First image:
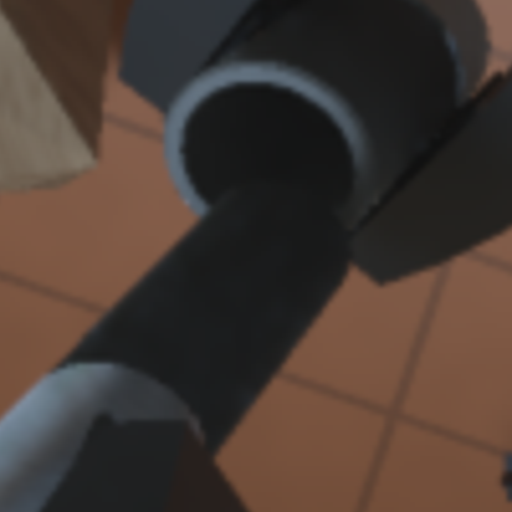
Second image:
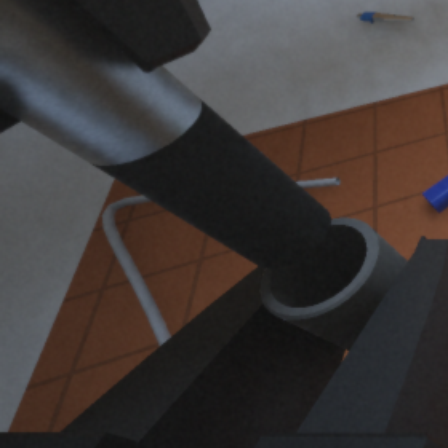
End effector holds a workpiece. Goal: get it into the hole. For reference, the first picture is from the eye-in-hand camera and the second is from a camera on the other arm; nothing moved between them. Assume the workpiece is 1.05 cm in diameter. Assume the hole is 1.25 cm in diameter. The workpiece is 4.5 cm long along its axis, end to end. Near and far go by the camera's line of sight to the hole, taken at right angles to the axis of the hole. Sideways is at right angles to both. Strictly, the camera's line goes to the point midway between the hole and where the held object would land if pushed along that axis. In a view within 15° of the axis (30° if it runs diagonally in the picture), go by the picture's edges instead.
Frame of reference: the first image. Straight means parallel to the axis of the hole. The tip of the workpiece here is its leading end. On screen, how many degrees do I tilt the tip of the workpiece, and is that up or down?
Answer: 2°, down

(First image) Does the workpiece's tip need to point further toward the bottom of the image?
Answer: Yes
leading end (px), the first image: x=281, y=242
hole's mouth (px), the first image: x=267, y=161
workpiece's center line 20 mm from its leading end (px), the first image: x=145, y=402
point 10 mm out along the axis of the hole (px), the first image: x=202, y=220
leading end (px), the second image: x=293, y=235
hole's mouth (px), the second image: x=319, y=263
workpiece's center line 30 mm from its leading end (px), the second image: x=83, y=81
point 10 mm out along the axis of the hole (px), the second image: x=271, y=230
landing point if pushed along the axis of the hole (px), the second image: x=299, y=240
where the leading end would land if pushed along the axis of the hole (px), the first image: x=289, y=234
